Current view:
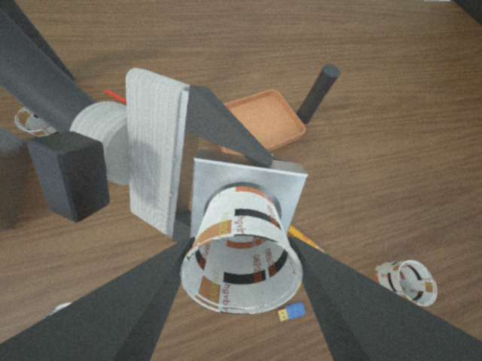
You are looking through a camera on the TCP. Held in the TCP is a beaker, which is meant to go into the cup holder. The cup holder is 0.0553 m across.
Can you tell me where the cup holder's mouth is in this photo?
(242, 216)

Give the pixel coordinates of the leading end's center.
(241, 216)

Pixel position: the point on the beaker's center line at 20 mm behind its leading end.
(241, 238)

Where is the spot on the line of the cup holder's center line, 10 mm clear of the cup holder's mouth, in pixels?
(242, 226)

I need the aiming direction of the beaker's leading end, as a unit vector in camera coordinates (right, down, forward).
[0.00, -0.45, 0.89]

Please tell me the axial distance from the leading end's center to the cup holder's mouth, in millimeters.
4.5

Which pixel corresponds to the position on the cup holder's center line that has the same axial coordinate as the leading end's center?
(242, 220)

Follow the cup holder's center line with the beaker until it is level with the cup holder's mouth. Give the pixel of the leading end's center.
(241, 212)

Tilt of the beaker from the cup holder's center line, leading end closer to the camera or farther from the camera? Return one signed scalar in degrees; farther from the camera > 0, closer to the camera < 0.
0

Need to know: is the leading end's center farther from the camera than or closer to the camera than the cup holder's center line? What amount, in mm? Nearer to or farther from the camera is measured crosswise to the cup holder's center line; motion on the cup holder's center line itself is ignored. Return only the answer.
3.4 mm closer

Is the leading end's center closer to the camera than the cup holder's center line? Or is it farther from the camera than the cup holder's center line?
closer
